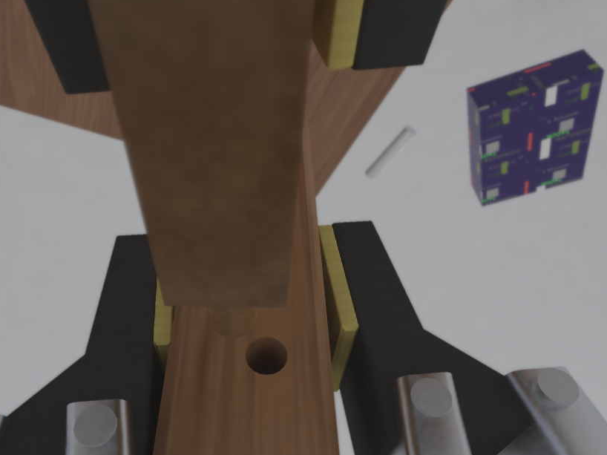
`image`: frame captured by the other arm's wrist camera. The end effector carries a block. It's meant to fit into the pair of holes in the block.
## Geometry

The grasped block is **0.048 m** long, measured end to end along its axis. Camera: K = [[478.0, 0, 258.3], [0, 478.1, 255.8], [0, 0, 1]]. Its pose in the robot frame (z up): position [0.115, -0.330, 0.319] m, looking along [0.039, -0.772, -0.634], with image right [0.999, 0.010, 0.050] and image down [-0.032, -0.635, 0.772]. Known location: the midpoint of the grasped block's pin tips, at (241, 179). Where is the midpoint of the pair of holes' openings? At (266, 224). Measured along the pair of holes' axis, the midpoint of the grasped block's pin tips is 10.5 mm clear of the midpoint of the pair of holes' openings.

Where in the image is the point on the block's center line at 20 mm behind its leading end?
(237, 29)

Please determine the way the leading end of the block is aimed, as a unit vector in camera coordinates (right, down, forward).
[-0.01, 0.65, 0.76]

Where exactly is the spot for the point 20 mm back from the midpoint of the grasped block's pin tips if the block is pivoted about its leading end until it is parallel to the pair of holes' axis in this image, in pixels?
(238, 29)

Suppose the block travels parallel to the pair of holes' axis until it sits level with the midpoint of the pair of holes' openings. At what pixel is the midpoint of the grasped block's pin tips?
(242, 232)

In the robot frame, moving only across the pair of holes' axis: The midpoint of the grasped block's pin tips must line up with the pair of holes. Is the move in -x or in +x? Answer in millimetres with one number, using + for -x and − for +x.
-3.7

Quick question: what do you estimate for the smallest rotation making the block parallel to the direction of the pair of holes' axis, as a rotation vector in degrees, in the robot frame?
[0, 0, 0]

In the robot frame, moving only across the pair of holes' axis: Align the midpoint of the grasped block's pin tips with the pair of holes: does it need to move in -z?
yes

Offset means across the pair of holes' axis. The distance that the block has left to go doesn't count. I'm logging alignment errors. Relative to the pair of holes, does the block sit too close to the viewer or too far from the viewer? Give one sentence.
It sits too close to the viewer.

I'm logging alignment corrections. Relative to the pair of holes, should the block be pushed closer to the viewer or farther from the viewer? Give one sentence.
It should be pushed farther from the viewer.

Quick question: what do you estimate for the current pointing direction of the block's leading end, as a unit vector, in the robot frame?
[0.00, -1.00, 0.02]

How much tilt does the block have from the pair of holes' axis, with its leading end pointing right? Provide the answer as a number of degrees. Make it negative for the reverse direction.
0

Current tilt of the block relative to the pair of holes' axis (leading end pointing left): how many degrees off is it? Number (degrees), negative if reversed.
0

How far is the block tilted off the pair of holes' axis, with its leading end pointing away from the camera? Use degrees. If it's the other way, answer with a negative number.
0
